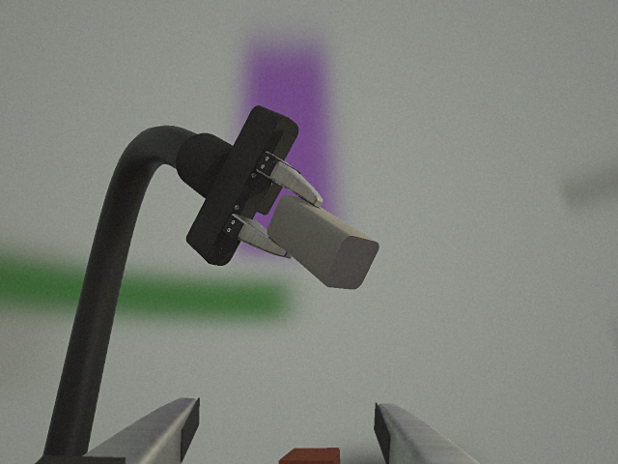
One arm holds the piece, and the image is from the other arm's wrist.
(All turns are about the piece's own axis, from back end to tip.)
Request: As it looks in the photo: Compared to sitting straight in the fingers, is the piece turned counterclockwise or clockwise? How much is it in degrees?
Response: 7.5° counterclockwise
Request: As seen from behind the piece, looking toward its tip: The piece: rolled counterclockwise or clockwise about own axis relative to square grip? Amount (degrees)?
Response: 7.5° clockwise
